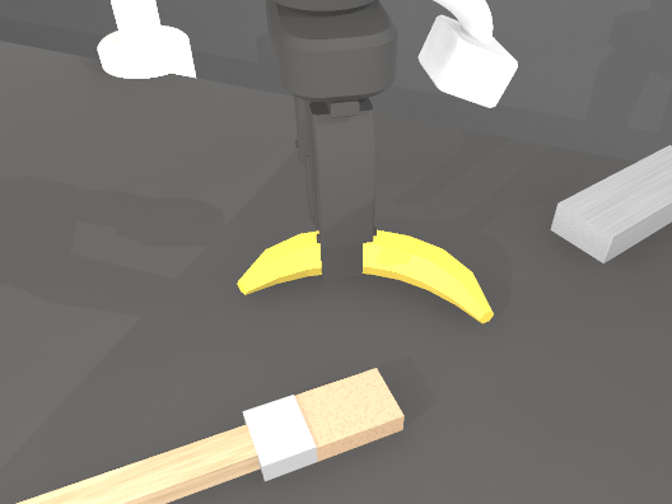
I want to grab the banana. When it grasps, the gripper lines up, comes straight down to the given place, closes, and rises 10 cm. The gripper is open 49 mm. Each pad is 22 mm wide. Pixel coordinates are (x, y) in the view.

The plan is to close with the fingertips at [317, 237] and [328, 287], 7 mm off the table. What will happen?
It's held firmly, and lifts cleanly.
